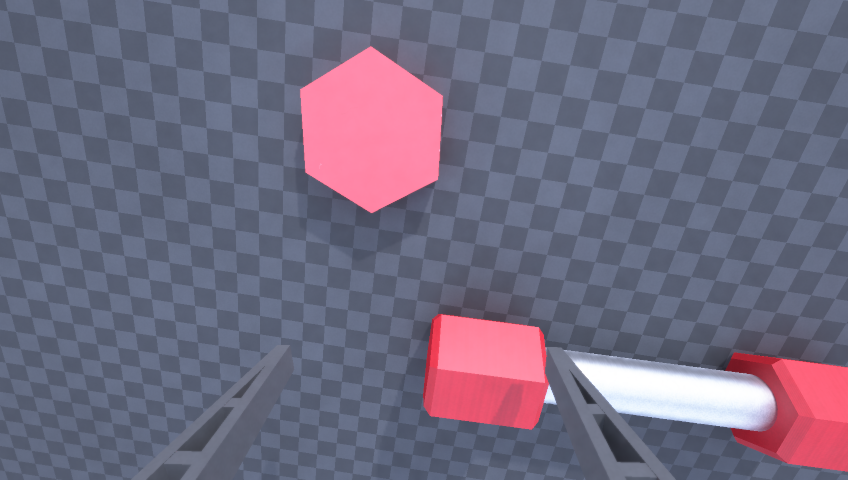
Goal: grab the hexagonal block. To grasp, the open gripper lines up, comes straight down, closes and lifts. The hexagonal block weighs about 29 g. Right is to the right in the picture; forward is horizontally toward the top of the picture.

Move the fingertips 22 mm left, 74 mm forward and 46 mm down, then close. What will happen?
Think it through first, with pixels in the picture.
Open fingertips: [263, 137] and [480, 132]
Their height above the table: 6 mm
Way in: clear.
The fingers overlap it by 7 mm from their tips.
Width at the pads: 54 mm
Once gripped, the pads press on it head-on.
Weight: about 29 g
Center of mass: [374, 135], 0 mm horizontally from the middle of where it's gripped
The pads can hold that.
Answer: It's held firmly, and lifts cleanly.

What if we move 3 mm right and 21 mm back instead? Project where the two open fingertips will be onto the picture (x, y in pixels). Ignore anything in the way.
[306, 403] and [548, 407]

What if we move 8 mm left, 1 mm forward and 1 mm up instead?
[268, 355] and [522, 358]
